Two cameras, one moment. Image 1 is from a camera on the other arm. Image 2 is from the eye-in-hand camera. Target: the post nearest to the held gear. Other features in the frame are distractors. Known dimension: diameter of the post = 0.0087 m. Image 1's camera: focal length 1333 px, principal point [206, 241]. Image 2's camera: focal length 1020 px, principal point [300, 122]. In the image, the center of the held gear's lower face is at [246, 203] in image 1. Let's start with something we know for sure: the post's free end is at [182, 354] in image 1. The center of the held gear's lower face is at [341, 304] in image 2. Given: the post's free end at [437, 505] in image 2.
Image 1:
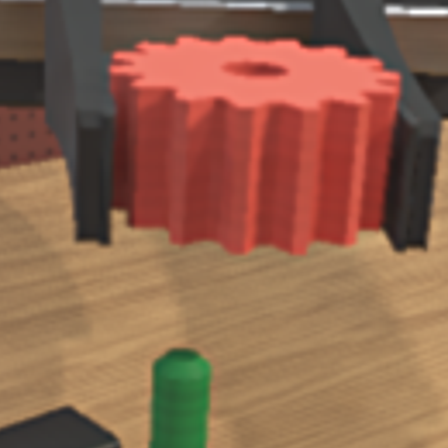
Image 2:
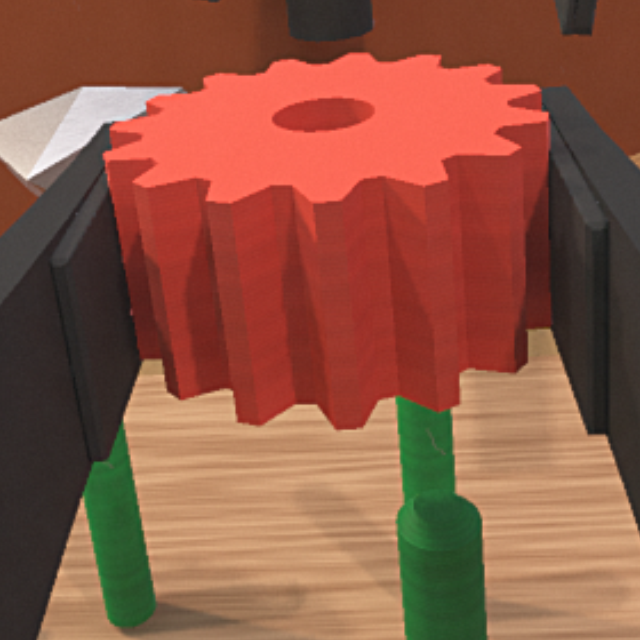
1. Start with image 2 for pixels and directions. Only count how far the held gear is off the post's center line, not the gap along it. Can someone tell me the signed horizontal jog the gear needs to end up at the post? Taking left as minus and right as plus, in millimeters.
+7.8 mm

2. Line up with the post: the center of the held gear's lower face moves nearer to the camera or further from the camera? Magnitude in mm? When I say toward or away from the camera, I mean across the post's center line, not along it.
Nearer, 0.4 mm

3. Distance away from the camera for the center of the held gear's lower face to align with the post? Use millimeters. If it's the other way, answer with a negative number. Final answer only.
-0.4
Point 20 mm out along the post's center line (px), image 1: [188, 225]
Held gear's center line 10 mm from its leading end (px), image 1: [250, 134]
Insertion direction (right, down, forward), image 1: [-0.05, 0.93, 0.36]
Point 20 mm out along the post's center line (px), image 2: [426, 332]
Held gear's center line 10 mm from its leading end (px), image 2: [332, 208]
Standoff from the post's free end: 23.4 mm
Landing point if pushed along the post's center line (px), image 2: [360, 506]
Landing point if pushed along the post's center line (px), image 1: [236, 356]

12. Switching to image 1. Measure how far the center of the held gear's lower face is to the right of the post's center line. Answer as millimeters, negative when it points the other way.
7.8

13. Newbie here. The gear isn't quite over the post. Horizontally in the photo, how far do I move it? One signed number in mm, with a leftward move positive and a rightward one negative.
+7.8 mm
